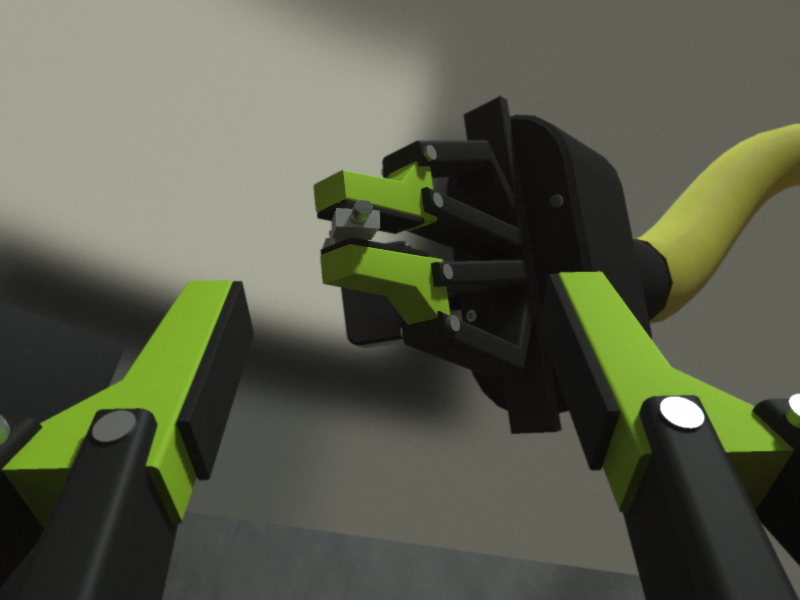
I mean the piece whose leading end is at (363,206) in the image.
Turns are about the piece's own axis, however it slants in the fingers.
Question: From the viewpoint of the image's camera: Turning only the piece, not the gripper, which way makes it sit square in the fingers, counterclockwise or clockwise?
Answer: counterclockwise
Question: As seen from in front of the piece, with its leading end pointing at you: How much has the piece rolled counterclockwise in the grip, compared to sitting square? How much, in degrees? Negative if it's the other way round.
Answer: -5
